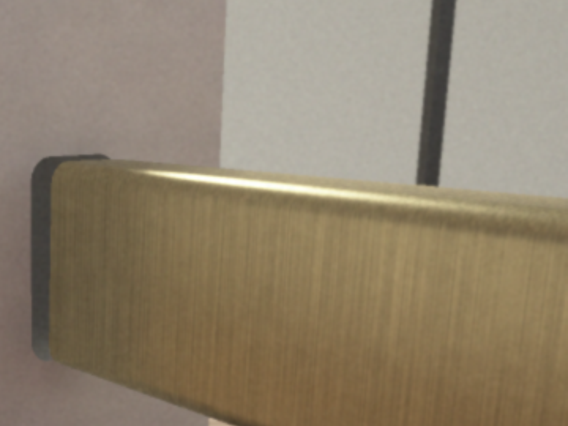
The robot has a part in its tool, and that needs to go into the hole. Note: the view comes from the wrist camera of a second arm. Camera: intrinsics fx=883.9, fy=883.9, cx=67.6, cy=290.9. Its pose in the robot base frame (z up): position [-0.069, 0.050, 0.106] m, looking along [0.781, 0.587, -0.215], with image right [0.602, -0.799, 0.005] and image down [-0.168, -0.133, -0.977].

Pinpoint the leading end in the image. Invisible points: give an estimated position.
(91, 261)

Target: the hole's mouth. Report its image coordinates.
(74, 257)

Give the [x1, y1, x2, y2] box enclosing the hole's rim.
[30, 153, 116, 365]

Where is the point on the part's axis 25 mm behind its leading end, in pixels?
(198, 284)

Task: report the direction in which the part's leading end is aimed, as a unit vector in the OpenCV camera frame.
[-0.65, -0.17, 0.74]

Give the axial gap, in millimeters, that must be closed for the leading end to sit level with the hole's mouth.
4.5 mm

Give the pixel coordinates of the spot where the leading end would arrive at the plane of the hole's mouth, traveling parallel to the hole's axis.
(74, 257)

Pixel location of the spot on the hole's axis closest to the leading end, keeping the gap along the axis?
(91, 261)

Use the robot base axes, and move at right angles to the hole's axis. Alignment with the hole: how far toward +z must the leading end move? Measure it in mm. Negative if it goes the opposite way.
0.1

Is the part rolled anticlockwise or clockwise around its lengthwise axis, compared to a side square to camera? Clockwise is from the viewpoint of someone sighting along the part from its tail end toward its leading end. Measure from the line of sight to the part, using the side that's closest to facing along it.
Anticlockwise

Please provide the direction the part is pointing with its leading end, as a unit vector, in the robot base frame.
[0.22, 0.98, 0.00]

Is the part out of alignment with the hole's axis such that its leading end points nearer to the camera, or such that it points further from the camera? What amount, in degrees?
0 degrees

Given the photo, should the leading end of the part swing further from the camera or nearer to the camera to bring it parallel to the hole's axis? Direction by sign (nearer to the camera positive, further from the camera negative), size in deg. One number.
0

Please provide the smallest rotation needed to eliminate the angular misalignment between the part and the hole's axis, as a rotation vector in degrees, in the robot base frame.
[0, 0, 0]

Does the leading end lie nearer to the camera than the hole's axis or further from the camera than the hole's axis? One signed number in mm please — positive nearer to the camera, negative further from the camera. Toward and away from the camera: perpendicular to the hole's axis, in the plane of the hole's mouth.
-0.1

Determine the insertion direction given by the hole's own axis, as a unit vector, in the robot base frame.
[0.22, 0.98, 0.00]

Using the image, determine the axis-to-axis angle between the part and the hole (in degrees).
0
